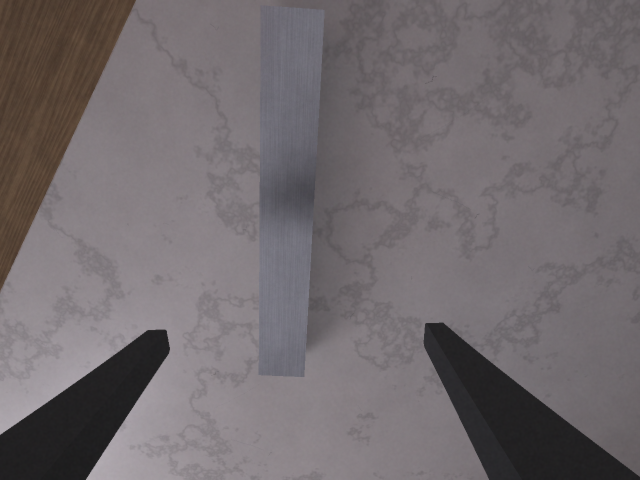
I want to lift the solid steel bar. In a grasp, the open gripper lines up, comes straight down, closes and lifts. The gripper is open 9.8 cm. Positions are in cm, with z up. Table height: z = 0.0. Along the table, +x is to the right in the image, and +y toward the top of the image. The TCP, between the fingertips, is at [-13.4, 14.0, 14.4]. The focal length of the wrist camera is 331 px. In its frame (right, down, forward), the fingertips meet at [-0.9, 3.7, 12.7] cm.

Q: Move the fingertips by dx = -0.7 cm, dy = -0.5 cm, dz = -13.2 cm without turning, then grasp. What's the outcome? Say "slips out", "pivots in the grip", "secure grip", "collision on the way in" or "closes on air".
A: pivots in the grip

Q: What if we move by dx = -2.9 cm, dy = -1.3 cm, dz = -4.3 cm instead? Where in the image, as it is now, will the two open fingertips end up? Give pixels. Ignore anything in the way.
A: [150, 312] and [339, 308]

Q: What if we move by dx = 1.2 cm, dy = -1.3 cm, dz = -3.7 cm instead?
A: [228, 318] and [423, 313]
